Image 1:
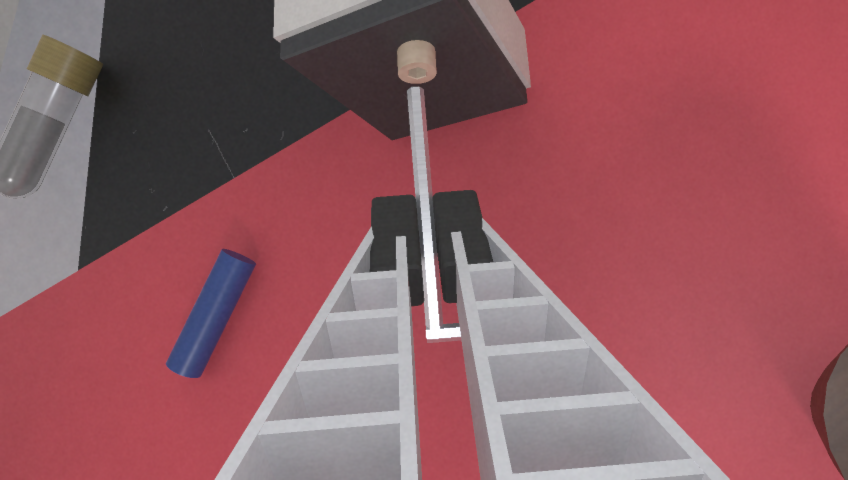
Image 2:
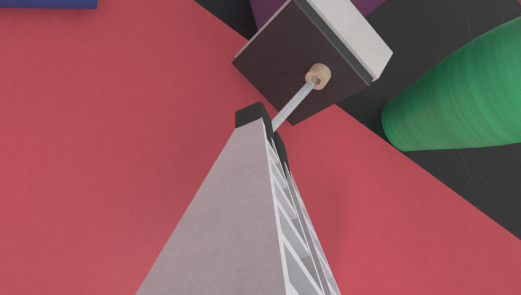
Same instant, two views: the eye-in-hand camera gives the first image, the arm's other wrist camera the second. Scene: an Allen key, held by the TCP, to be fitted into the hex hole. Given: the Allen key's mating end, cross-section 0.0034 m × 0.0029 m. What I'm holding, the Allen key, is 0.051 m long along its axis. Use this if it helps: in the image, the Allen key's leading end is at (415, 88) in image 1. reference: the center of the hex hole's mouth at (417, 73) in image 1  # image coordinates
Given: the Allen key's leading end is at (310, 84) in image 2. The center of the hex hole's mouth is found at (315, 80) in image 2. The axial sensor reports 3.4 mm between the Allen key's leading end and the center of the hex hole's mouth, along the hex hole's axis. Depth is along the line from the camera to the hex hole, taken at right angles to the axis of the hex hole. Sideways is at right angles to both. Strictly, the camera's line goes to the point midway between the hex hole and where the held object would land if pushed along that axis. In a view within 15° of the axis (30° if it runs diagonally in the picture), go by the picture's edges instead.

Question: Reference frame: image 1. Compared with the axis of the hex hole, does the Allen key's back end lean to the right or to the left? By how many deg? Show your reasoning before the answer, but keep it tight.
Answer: Tip at (415, 88)
50 mm back along its center line: (435, 337)
If it were straight, that would be at (427, 337)
The difference has a component of 7.9 px to the right
At about 5.38 px/mm, that's 7.9 / 5.38 = 1.5 mm
Its back end leans asin(1.5 / 50) = 2° that way, so its tip points to the left
Answer: 2° right

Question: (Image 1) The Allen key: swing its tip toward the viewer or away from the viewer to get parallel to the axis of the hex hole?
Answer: Away
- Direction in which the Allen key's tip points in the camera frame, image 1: [-0.08, -0.99, 0.11]
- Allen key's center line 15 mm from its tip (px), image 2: (285, 112)
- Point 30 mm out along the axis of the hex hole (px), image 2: (274, 136)
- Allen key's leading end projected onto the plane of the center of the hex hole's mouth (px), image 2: (314, 79)
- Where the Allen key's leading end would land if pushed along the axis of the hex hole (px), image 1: (414, 74)
